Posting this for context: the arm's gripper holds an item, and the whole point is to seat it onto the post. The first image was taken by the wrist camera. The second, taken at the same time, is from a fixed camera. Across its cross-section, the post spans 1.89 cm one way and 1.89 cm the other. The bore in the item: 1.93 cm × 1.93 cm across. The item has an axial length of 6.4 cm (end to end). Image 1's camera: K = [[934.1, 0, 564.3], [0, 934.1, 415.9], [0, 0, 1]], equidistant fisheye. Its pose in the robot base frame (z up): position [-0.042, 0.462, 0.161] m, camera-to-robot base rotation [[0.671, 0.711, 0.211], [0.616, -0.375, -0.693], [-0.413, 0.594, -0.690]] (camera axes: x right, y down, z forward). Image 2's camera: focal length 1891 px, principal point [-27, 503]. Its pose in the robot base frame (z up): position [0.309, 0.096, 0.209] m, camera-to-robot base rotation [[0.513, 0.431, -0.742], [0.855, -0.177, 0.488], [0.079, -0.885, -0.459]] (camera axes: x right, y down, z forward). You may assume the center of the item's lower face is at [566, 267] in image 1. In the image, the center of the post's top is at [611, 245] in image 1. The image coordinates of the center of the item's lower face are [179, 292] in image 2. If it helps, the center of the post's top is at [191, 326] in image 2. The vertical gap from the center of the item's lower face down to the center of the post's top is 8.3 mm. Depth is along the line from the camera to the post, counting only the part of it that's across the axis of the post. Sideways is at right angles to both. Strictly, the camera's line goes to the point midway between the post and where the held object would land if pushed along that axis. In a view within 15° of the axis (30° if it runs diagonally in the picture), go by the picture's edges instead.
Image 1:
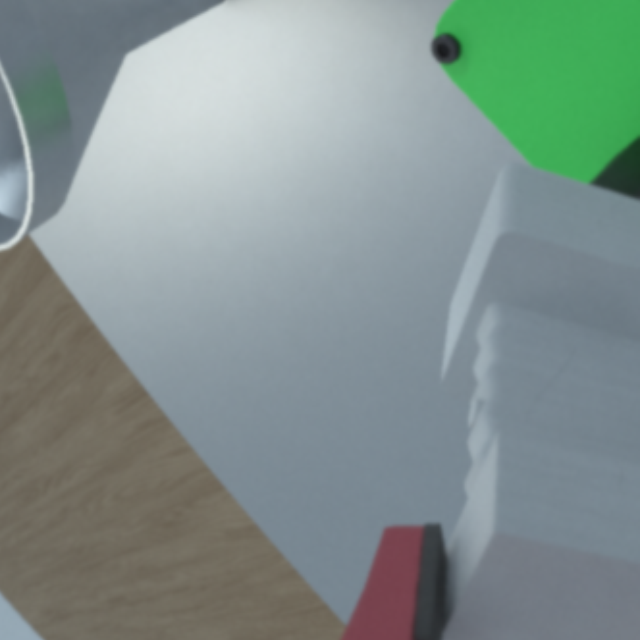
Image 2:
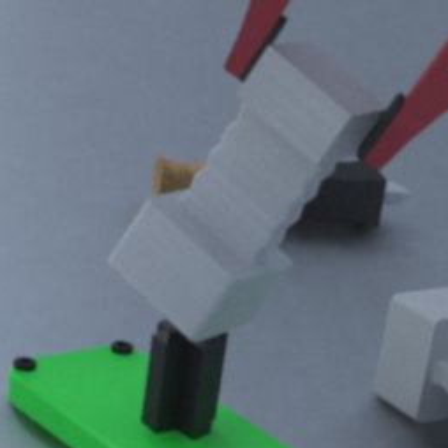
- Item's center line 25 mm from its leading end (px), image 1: [570, 372]
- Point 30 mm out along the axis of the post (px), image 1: [528, 346]
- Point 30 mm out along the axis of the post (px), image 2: [208, 209]
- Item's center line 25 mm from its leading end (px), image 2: [235, 212]
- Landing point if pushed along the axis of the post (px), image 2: [175, 324]
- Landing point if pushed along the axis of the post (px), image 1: [588, 242]
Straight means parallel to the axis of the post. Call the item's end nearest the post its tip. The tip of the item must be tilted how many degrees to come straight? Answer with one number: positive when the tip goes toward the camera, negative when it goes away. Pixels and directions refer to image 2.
+6.8°
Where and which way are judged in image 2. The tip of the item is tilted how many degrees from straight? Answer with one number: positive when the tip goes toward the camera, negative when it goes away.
-6.8°
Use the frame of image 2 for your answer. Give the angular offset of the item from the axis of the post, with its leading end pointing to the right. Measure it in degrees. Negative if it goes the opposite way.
-24.7
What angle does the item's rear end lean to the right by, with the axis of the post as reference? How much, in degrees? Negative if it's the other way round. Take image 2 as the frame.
24.7
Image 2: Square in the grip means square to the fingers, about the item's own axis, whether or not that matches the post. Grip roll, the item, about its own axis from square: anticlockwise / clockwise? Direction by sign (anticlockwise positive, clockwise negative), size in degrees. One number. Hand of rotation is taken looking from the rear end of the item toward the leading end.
-22.0
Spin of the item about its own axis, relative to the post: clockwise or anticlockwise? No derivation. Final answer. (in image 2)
Anticlockwise
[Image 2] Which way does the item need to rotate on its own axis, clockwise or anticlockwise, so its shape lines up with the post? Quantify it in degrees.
Clockwise, 21.6°
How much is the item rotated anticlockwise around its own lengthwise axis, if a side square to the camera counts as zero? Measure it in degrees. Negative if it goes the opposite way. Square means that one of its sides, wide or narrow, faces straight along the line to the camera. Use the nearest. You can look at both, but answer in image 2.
-18.4
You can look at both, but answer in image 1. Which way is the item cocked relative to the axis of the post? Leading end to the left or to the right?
Left
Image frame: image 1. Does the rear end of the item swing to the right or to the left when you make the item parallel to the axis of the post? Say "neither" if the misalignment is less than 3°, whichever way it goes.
Left
